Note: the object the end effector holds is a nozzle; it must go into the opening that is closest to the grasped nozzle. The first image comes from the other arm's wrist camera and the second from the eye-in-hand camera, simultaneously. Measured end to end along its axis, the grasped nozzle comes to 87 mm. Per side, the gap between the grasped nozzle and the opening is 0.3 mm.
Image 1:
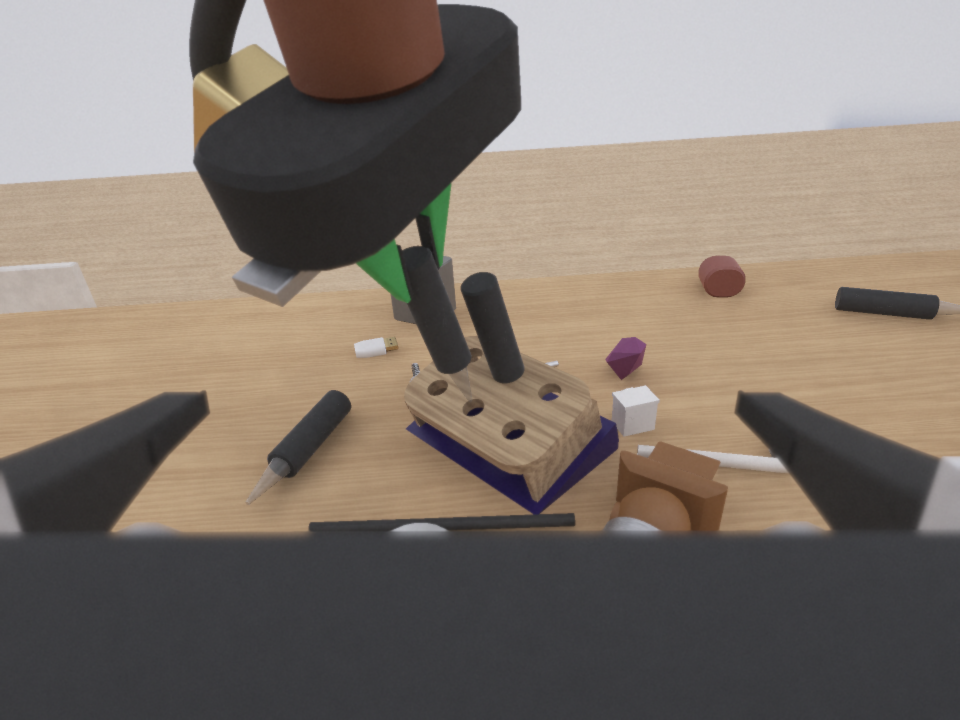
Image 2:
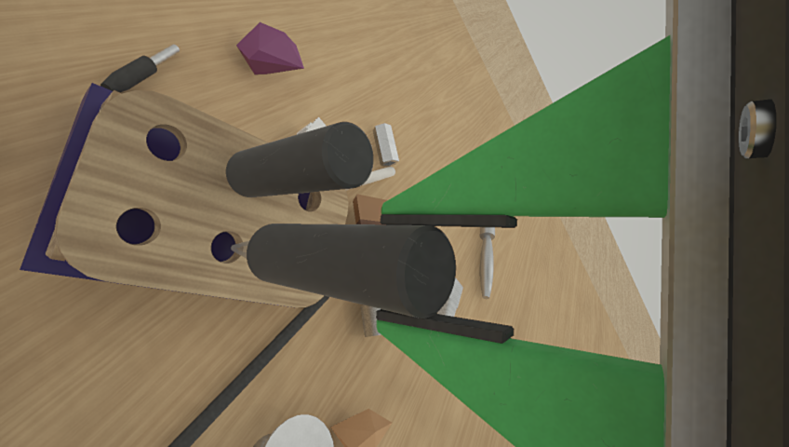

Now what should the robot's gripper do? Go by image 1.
It's lined up and straight, so push it straight in.

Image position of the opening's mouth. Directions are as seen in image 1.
[473, 407]

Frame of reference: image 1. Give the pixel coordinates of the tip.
[470, 400]

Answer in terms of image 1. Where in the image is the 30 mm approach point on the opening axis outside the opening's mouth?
[455, 366]

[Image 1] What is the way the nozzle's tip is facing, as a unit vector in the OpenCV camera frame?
[0.27, 0.70, 0.66]

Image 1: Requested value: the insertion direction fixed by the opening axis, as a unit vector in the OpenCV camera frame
[0.27, 0.70, 0.66]

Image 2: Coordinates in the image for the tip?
[234, 247]

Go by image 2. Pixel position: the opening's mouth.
[227, 247]

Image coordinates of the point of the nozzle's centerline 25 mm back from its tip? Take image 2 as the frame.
[269, 252]

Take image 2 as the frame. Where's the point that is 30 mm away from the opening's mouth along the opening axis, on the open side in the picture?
[268, 252]

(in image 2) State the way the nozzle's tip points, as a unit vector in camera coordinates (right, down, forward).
[-0.72, -0.01, 0.69]

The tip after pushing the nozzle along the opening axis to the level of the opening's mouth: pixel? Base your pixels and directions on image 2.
[227, 247]

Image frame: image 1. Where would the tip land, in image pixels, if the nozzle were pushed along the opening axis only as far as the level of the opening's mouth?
[473, 407]
